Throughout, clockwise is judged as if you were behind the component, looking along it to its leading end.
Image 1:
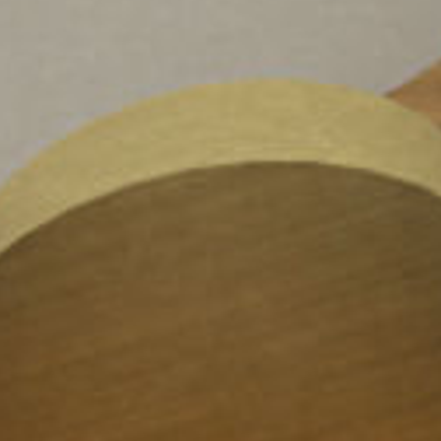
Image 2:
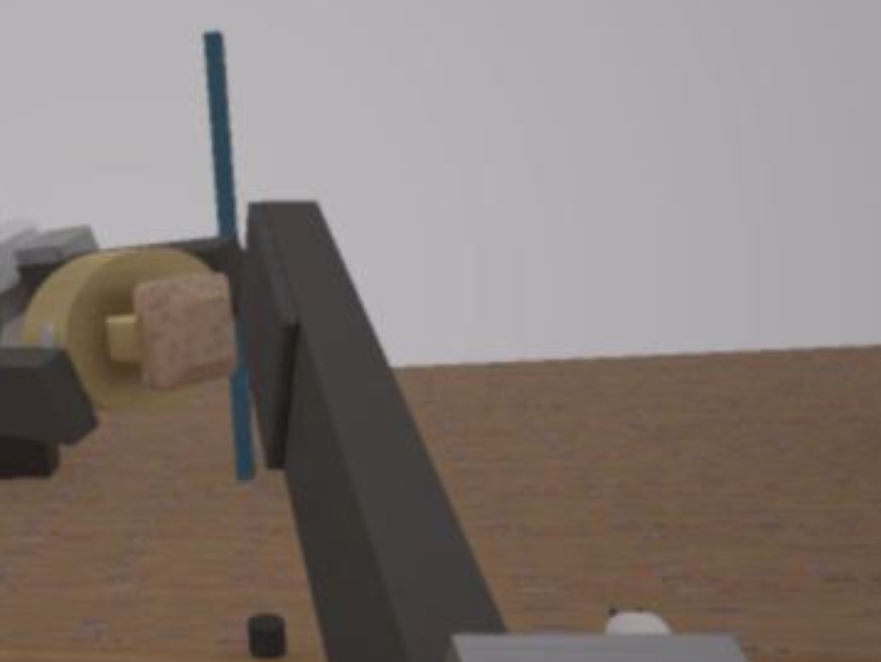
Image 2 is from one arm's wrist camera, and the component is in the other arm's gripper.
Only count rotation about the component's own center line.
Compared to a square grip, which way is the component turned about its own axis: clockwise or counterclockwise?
Counterclockwise
